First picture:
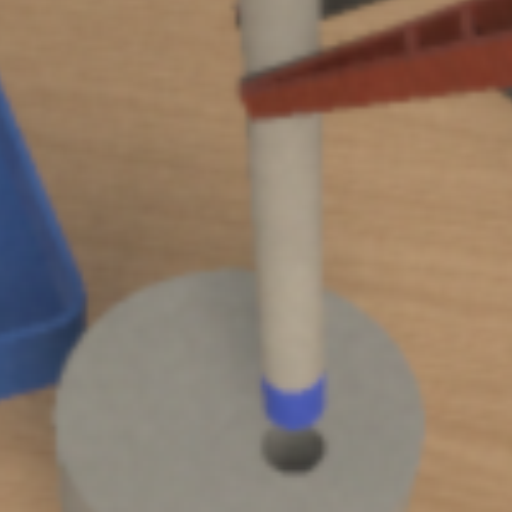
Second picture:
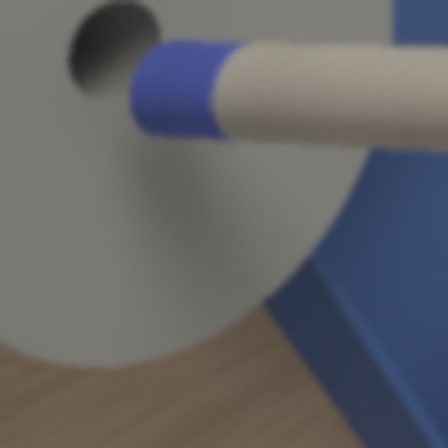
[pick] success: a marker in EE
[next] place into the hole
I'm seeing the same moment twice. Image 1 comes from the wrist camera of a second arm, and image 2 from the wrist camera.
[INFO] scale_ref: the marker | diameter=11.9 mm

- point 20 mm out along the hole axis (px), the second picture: (233, 60)
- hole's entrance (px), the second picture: (116, 49)
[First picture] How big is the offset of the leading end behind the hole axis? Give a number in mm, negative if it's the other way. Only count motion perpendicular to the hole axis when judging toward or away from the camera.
+4.8
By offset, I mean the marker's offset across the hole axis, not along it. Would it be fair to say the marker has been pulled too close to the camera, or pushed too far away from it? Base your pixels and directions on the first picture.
pushed
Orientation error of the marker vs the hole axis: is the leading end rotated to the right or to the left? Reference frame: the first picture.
right
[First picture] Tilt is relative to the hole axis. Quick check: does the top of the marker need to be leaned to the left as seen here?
No.
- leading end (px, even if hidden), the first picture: (294, 407)
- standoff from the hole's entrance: 6.7 mm
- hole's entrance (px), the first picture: (292, 447)
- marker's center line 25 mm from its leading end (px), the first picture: (291, 328)
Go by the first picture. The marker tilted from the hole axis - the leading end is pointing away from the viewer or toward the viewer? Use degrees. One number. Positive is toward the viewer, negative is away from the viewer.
-1
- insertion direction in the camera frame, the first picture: [0.01, 0.53, 0.85]
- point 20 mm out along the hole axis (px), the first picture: (300, 386)
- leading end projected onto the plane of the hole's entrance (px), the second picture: (125, 84)
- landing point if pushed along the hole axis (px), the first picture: (291, 426)
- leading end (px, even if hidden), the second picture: (162, 88)
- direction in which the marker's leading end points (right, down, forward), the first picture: [0.10, 0.53, 0.84]
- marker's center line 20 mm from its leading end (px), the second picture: (294, 93)
